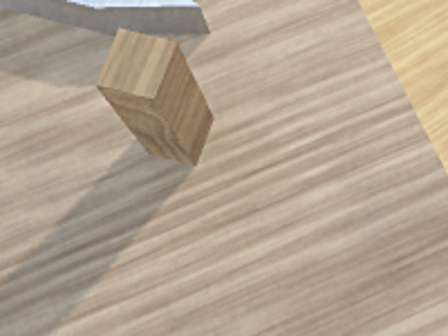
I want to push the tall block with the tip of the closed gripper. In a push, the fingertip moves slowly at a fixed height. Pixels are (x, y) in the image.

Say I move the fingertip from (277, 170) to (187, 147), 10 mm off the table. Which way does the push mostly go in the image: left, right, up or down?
left

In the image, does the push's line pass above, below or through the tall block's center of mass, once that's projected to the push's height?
Below it

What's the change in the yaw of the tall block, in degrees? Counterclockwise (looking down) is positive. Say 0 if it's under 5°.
-22
